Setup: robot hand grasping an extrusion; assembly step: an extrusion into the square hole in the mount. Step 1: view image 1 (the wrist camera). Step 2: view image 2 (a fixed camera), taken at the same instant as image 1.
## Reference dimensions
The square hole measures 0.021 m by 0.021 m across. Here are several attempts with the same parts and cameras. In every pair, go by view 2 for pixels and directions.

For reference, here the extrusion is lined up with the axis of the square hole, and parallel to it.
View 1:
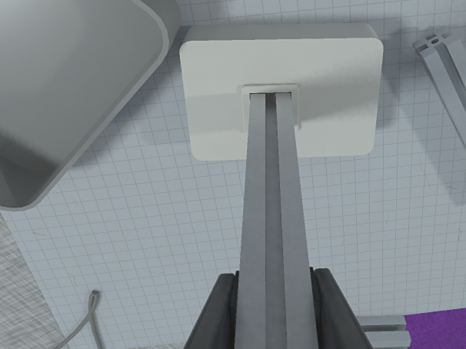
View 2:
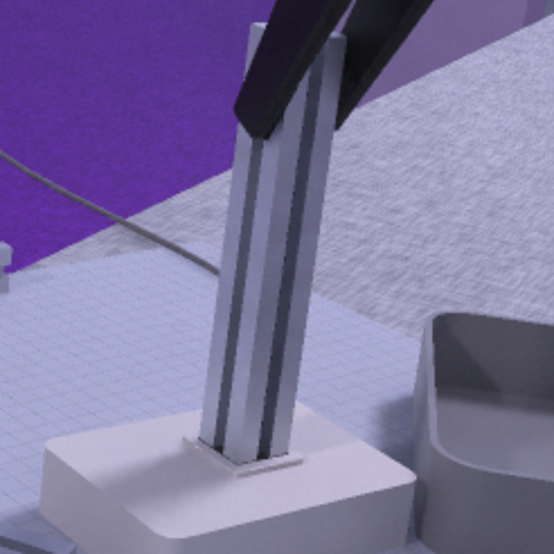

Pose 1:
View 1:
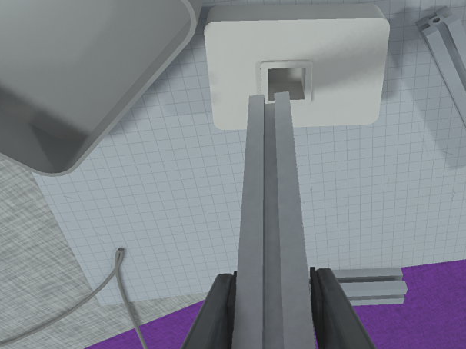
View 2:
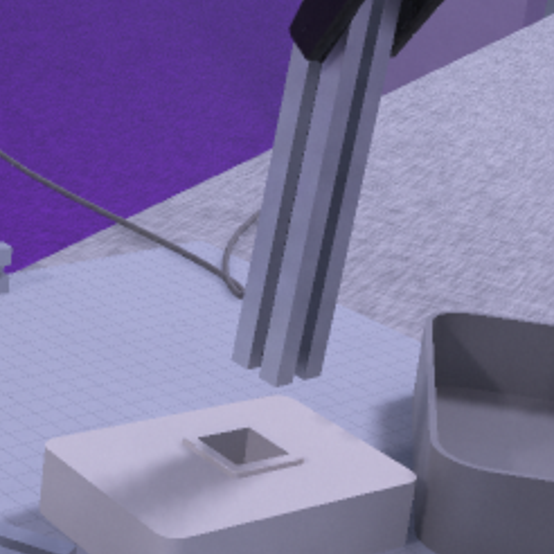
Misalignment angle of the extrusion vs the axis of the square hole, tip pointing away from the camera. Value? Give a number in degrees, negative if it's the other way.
2
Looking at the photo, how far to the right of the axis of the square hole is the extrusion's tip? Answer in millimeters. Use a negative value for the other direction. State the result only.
6.8
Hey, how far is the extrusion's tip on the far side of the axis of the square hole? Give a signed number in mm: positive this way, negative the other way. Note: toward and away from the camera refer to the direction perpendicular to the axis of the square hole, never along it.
6.5
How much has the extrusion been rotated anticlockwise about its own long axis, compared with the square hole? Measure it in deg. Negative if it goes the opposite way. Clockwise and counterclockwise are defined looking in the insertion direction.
6
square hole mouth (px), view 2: (243, 445)
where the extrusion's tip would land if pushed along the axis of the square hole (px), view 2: (265, 440)
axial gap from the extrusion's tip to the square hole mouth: 24.8 mm

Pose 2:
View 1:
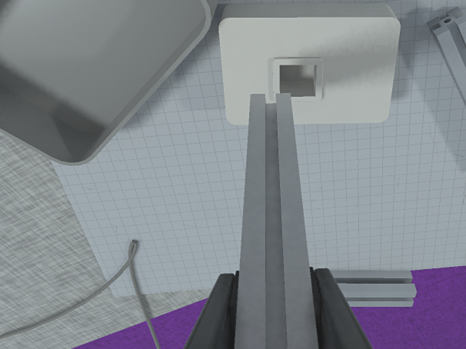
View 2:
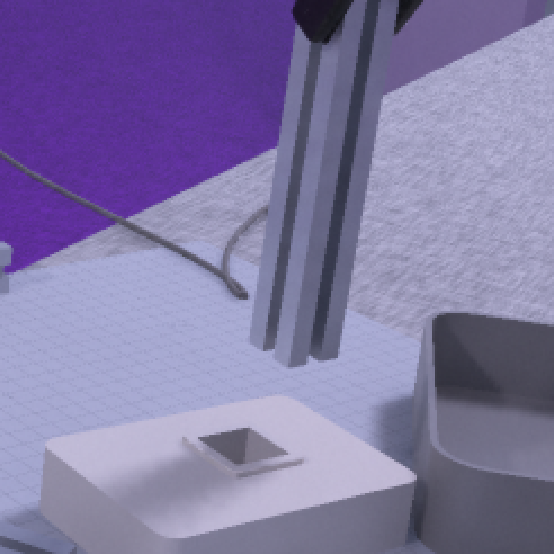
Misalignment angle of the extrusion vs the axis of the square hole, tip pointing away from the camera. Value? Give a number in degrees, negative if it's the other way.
3
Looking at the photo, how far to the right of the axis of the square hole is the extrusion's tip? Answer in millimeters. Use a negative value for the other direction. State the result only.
11.3
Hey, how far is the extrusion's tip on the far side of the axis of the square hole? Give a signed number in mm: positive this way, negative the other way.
9.9
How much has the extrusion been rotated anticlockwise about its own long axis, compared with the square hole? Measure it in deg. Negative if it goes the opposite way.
0
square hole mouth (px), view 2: (243, 445)
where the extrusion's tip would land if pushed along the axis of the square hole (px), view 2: (280, 438)
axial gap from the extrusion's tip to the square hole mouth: 30.4 mm

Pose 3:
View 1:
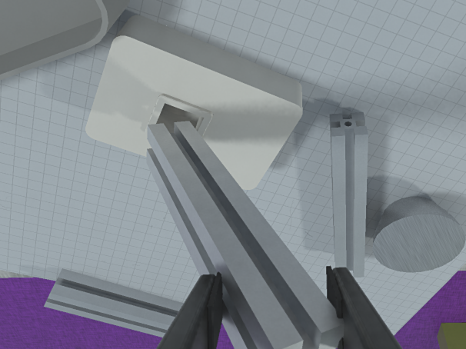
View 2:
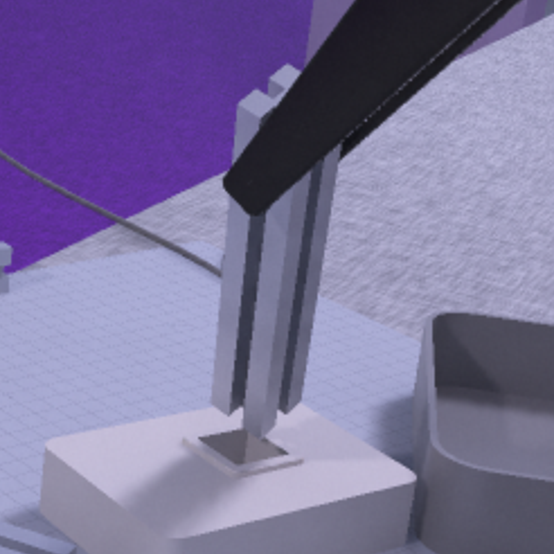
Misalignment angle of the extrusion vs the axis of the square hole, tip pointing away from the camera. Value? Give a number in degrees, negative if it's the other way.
32
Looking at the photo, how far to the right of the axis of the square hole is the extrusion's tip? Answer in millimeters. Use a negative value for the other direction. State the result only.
2.1
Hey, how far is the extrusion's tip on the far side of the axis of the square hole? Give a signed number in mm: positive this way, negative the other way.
0.6
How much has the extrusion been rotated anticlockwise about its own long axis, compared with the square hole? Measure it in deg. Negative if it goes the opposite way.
15
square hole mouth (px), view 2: (243, 445)
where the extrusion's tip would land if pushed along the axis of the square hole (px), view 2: (249, 446)
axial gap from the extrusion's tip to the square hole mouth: 15.0 mm
